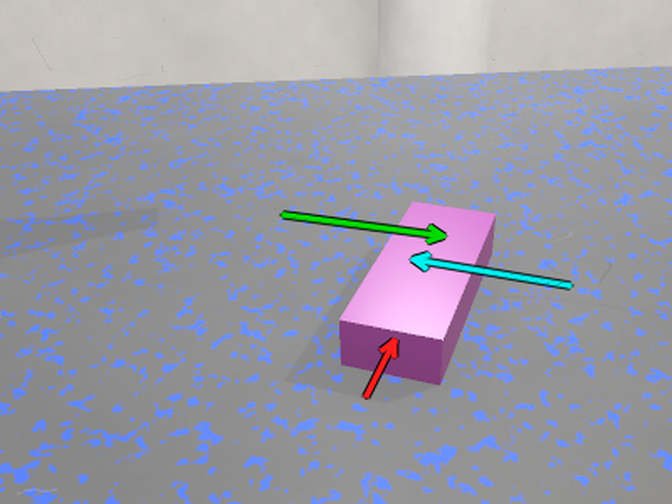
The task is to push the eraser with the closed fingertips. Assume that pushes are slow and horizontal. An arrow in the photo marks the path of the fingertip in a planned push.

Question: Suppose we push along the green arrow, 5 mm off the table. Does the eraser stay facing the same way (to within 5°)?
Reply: No.
